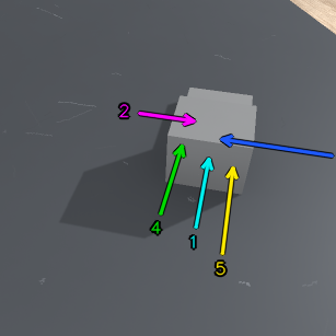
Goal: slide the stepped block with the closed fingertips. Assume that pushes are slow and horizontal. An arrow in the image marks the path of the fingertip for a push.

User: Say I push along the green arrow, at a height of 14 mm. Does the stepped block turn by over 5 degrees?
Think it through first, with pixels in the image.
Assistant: The push goes from (160, 213) to (181, 146).
In the image, it goes mostly up.
The center of mass is at (212, 136).
The push's line passes left of the center of mass.
Pushing up, left of the center of mass, turns it clockwise.
Answer: Yes
